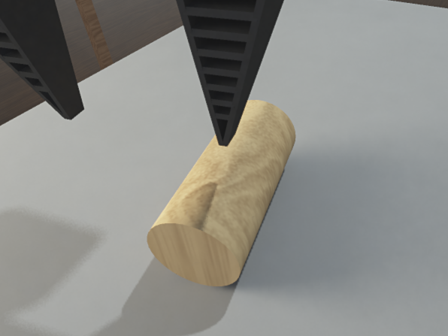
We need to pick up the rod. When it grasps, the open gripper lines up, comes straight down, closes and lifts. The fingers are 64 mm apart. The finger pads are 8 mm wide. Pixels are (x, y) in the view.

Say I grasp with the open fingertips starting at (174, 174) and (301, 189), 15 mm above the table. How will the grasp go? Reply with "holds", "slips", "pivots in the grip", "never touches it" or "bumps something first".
holds
